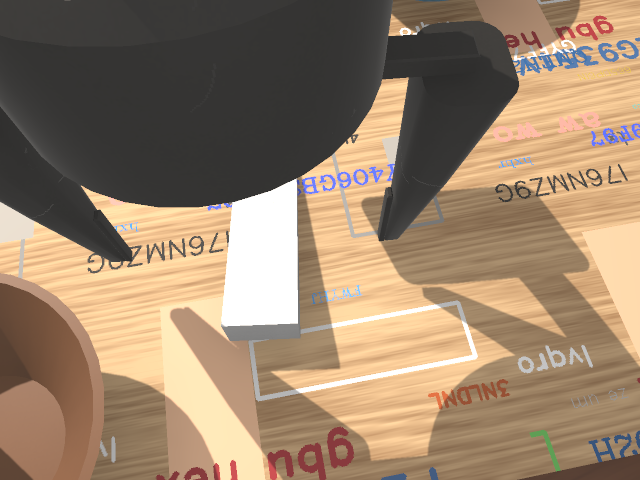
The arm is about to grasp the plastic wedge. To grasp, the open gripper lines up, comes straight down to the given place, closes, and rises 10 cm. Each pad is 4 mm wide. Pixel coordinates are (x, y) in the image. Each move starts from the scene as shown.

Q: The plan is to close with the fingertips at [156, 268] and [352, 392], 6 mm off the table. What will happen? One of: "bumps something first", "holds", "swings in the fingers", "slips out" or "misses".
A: slips out

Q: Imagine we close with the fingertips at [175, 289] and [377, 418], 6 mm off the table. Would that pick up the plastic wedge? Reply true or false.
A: false

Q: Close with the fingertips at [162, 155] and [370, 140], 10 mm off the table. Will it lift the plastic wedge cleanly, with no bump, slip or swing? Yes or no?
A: No

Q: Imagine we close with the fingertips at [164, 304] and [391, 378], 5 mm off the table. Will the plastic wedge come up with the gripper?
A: No.

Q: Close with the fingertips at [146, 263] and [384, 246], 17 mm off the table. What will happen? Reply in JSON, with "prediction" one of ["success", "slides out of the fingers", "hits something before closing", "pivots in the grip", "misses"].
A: {"prediction": "misses"}

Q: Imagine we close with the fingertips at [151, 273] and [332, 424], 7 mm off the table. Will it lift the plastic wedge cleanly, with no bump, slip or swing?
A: No.
